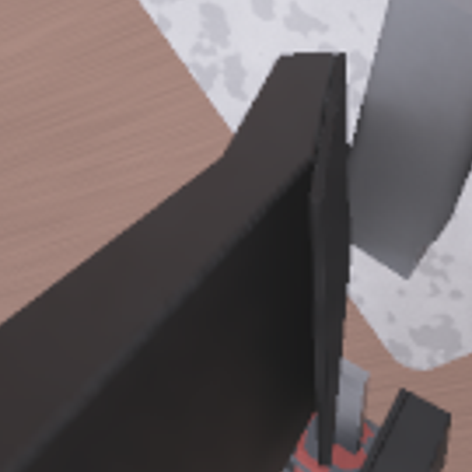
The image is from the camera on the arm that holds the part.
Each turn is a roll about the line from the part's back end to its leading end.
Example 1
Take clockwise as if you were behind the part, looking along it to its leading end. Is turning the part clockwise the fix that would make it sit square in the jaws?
no

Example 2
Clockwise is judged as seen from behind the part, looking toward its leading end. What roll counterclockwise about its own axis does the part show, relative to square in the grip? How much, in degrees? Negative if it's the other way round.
-31
